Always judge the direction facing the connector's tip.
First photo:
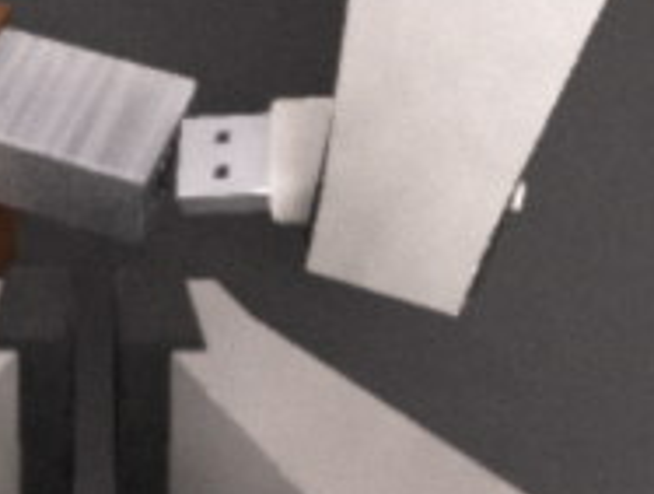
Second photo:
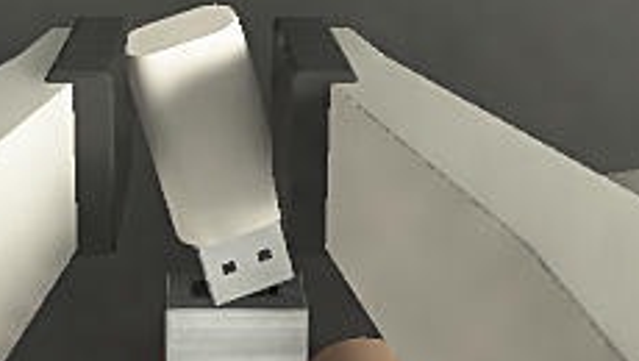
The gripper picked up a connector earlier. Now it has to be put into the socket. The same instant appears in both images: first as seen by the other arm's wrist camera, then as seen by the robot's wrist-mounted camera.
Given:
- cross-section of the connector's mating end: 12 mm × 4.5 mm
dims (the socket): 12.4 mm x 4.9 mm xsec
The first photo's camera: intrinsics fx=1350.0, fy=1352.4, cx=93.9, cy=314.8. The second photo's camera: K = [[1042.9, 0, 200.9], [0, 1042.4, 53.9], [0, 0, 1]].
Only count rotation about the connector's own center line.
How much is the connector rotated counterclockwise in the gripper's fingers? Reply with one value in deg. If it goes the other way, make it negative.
-14.1
